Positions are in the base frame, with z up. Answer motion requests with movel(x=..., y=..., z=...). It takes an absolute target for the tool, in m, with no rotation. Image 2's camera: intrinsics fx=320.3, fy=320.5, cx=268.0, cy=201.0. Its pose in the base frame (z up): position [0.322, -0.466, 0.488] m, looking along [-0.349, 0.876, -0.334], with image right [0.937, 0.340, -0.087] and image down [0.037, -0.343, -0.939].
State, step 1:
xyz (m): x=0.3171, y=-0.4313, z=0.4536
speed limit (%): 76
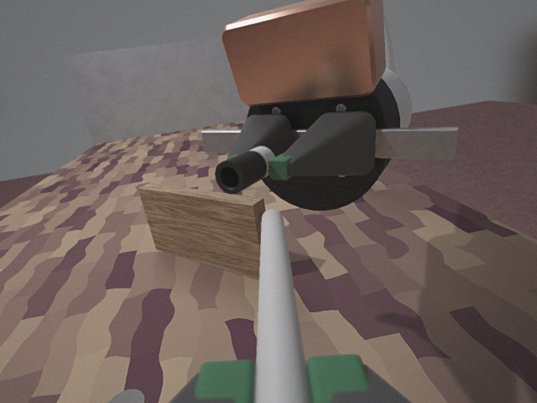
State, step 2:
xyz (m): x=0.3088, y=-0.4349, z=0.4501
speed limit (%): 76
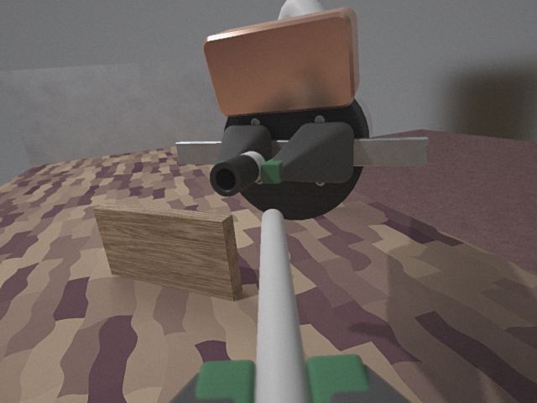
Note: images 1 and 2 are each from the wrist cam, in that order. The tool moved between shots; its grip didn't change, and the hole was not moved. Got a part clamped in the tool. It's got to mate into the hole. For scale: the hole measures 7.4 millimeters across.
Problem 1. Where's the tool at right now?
x=0.3088, y=-0.4349, z=0.4501
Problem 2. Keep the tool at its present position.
movel(x=0.3088, y=-0.4349, z=0.4501)
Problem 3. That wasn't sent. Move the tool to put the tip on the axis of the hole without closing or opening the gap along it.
movel(x=0.2927, y=-0.4342, z=0.4623)
